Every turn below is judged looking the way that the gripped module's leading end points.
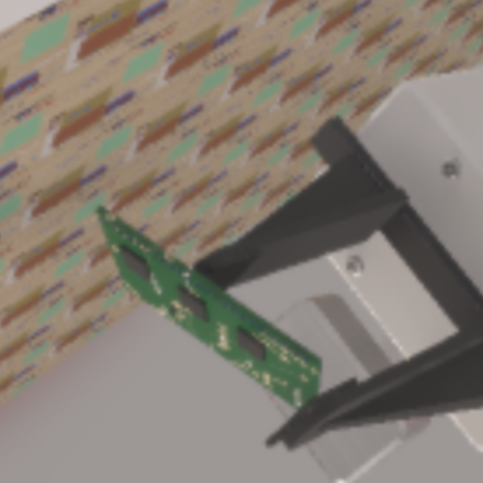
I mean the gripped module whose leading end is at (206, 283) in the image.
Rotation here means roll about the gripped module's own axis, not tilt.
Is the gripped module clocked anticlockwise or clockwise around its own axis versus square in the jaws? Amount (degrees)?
clockwise, 18°
